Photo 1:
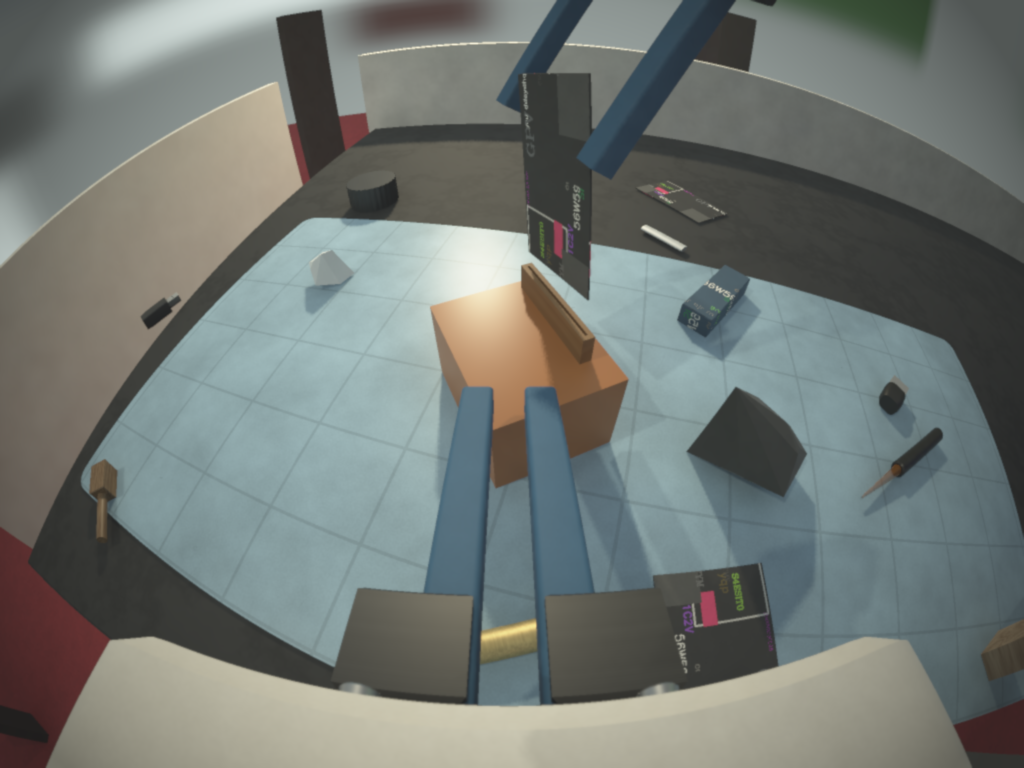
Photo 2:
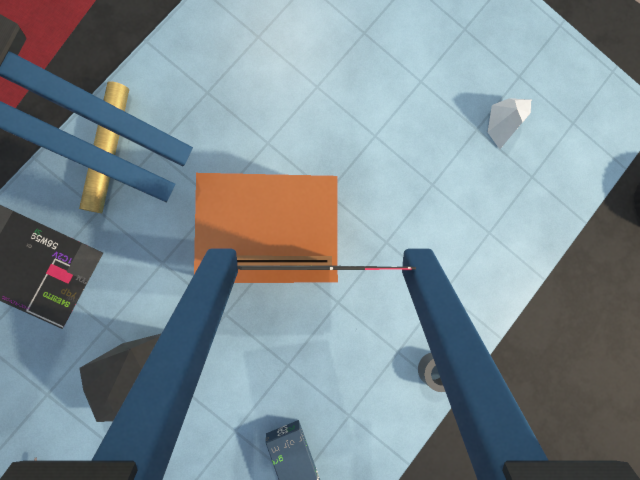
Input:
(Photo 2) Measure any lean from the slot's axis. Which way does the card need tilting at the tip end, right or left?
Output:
Right
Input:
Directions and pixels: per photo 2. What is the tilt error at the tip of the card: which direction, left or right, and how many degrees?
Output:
Left, 9°
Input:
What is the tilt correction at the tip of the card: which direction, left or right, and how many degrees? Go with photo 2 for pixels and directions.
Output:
Right, 9°
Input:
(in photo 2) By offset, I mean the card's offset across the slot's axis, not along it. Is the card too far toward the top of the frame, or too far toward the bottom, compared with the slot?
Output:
Too far toward the bottom
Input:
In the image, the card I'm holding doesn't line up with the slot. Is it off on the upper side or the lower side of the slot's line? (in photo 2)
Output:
lower
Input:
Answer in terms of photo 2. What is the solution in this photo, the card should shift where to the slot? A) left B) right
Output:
A
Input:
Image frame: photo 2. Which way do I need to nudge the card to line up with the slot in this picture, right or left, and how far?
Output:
Left, 5 mm
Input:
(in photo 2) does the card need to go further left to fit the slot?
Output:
yes
